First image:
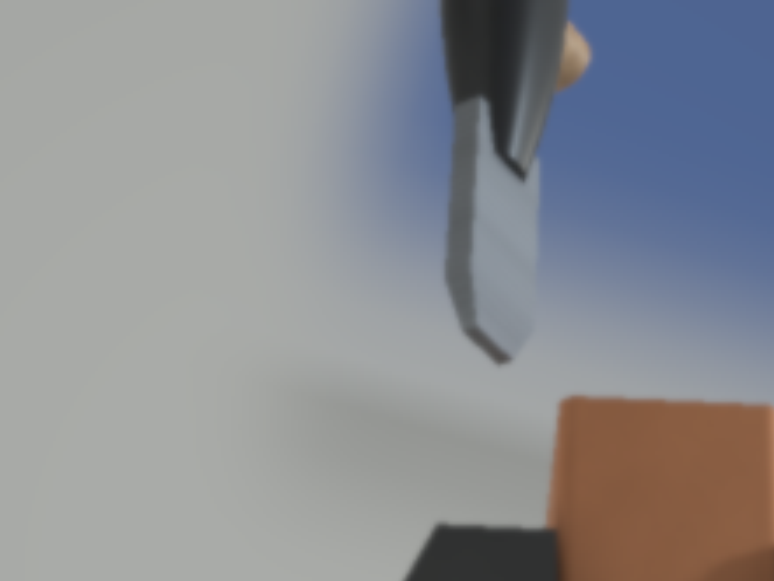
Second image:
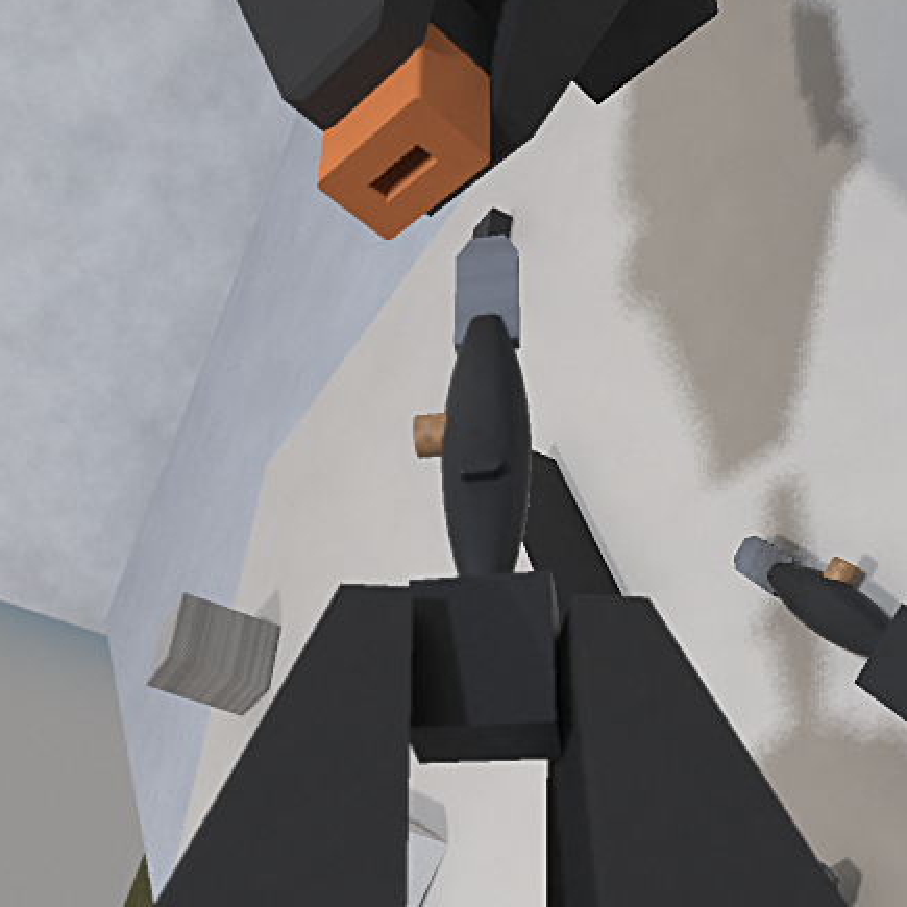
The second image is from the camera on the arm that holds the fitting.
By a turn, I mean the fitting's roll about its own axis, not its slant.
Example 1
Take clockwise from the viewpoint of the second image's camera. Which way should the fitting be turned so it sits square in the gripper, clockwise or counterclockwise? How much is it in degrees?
clockwise, 13.6°
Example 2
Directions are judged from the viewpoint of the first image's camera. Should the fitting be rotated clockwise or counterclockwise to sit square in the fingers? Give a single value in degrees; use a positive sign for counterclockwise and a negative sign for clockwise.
13.6
